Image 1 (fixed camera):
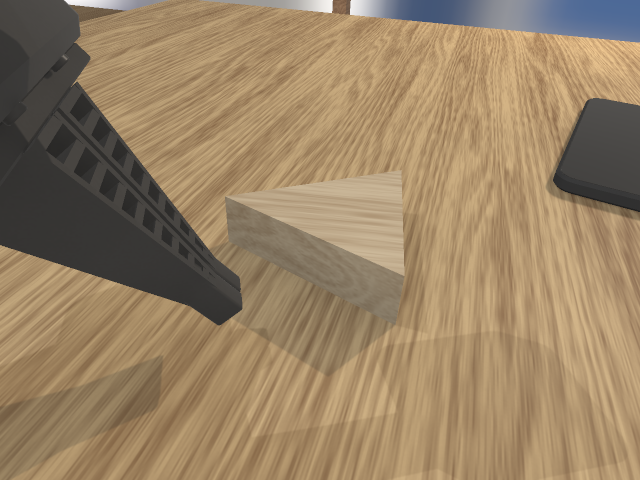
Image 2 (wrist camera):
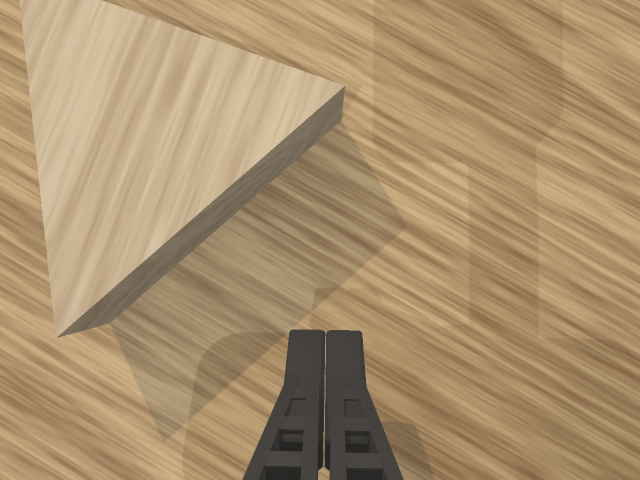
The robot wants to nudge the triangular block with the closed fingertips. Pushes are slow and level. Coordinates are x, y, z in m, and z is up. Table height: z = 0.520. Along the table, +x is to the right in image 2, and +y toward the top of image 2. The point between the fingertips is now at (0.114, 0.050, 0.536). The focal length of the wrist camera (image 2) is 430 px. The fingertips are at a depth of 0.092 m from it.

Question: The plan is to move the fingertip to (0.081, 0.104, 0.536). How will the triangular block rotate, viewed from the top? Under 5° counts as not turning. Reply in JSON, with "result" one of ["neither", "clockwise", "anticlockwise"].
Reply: {"result": "anticlockwise"}

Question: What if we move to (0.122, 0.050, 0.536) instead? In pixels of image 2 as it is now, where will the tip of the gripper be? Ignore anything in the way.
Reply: (361, 344)
